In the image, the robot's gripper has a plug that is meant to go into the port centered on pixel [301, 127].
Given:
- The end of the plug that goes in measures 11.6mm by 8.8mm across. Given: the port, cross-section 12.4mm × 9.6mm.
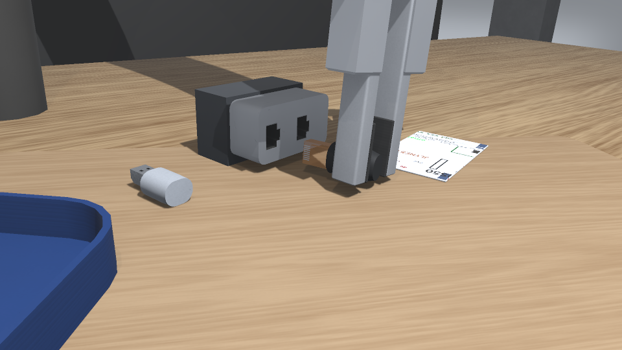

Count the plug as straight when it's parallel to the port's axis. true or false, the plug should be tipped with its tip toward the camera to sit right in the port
false
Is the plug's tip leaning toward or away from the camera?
It's leaning toward the camera.
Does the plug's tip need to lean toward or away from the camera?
It needs to lean away from the camera.
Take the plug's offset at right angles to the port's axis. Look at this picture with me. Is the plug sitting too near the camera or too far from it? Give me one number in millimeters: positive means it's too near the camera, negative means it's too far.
+5.0 mm
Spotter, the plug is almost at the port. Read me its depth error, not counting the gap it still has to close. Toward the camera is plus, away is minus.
+5.0 mm
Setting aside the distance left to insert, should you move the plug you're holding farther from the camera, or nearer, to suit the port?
Farther
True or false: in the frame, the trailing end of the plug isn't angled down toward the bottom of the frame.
True
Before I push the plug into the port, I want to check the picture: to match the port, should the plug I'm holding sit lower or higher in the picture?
higher
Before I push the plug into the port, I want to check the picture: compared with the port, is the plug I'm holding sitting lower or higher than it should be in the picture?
lower
